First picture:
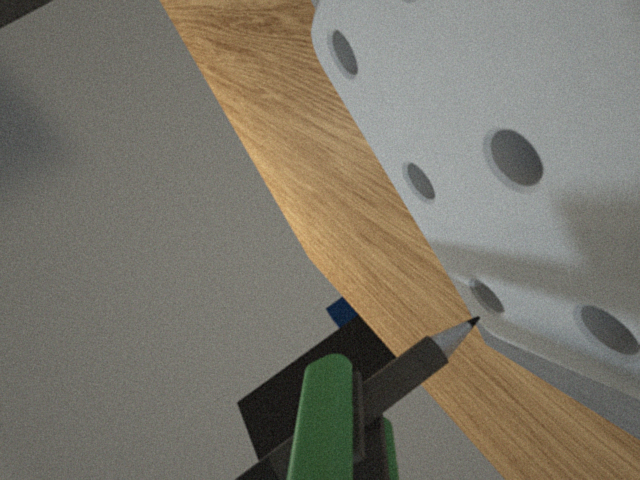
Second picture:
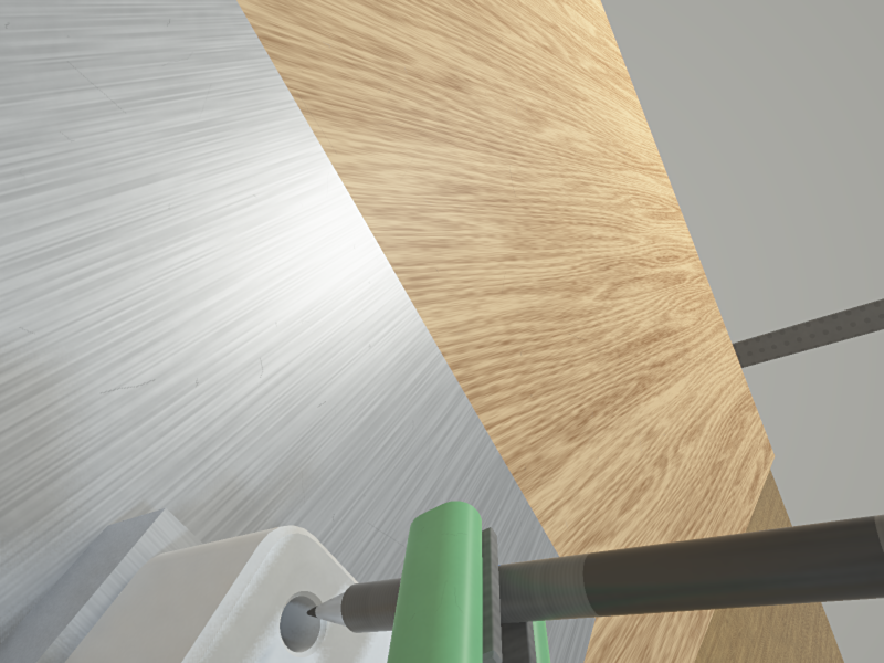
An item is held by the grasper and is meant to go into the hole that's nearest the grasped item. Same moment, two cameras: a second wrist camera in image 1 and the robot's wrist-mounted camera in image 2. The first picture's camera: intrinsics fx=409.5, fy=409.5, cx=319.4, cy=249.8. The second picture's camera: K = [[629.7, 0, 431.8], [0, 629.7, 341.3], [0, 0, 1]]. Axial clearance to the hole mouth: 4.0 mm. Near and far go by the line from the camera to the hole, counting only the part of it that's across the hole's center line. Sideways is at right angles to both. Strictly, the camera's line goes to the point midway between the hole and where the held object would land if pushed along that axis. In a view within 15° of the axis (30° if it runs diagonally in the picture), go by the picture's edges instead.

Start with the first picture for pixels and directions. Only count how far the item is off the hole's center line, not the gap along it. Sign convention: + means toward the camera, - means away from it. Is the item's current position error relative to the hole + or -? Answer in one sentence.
The error is -.

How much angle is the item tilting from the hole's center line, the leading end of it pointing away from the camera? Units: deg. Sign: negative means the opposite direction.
0

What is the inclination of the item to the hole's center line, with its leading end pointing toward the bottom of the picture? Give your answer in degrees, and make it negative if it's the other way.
0

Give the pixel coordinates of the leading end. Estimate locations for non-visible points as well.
[479, 317]

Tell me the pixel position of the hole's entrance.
[486, 298]

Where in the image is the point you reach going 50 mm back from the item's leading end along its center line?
[309, 446]

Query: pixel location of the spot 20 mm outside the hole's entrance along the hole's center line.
[421, 347]

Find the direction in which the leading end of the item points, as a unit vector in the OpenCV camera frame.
[0.82, -0.56, 0.13]

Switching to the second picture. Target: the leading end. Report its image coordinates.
[308, 612]

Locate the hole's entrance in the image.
[303, 623]

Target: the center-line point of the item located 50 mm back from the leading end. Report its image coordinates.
[543, 589]

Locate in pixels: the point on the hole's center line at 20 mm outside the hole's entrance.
[379, 617]

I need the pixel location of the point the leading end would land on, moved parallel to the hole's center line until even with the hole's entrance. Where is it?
[294, 614]

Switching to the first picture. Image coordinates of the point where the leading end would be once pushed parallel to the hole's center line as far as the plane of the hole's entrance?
[491, 307]

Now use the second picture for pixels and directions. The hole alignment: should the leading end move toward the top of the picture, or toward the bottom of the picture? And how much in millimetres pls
Down, 1.8 mm
